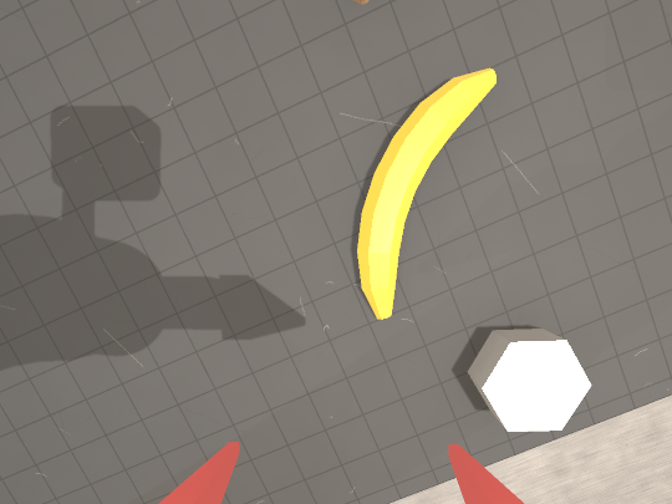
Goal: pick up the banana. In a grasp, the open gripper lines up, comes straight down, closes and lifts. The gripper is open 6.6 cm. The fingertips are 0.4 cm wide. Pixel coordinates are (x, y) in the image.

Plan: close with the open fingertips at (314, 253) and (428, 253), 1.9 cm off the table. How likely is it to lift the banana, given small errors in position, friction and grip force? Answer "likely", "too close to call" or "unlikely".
too close to call
